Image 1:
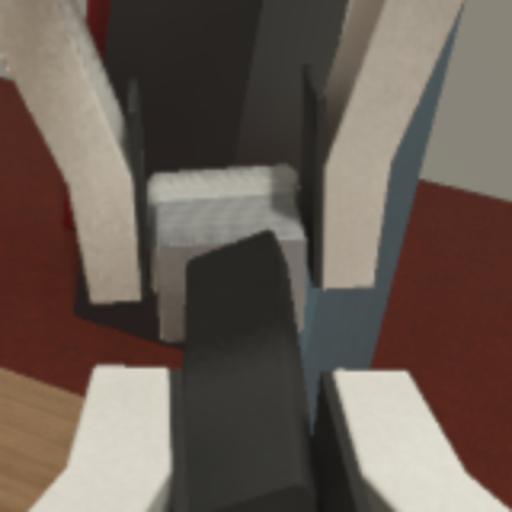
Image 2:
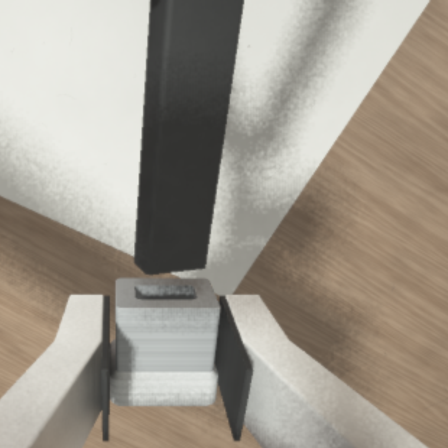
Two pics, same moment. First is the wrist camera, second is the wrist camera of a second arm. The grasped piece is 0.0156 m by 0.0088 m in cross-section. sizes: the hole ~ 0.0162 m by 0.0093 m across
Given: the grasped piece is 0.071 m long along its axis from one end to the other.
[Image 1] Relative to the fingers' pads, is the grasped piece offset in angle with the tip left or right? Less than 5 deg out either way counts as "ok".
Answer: ok
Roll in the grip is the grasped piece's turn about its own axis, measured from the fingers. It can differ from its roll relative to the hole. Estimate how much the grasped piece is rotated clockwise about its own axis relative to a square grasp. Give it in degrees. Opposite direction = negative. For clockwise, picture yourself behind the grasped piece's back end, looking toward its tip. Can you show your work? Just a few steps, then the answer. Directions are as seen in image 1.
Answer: Across its tip, its midline runs from (193, 283) to (282, 250)
Square in the fingers, that would run from (190, 265) to (284, 268)
So it's rolled about 25° counterclockwise
Answer: -25
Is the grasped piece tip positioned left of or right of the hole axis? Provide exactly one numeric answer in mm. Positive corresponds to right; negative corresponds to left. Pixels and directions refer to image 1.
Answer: 1.6
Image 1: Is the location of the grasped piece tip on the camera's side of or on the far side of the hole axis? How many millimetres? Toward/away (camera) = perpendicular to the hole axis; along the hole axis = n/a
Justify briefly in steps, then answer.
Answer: Image 1: tip at (237, 267), hole at (231, 291)
Image 2: tip at (169, 264), hole at (165, 292)
Let g be the gap along the axis, d the offset away from image 1's camera, and s the offset to the right in image 1
s ≈ 1.6 mm
In image 1 it looks -3.8 mm out along the axis: 0.47 g + 0.88 d - 0.01 s = -3.8
In image 2 it looks 6.5 mm out along the axis: 0.91 g + 0.4 d - 0.08 s = 6.5
Solving: g = 12.0 mm, d = -10.7 mm
Answer: camera's side, 10.7 mm
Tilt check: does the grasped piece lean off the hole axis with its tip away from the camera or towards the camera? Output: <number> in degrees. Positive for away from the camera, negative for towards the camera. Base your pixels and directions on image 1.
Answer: 2
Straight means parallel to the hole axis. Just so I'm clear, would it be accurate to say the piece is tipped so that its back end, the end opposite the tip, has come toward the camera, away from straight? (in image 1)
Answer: Yes
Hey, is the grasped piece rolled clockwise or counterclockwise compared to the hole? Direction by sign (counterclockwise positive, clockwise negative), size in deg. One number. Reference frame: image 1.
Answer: 20
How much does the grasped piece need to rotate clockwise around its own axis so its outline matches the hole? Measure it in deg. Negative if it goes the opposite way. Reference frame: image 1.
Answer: 20
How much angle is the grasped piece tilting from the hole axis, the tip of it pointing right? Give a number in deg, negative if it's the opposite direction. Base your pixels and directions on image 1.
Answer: 2
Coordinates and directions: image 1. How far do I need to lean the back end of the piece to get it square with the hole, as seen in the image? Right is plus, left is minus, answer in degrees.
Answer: 2°
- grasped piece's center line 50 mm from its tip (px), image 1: (246, 431)
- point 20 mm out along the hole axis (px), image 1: (238, 348)
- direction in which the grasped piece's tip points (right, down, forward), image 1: [0.06, -0.58, 0.81]
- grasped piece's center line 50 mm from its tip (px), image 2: (195, 11)
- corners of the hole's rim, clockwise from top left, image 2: (134, 285), (193, 285), (198, 299), (135, 299)
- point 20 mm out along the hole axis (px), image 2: (169, 217)
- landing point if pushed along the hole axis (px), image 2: (166, 309)
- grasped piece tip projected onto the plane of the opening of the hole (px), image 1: (233, 236)
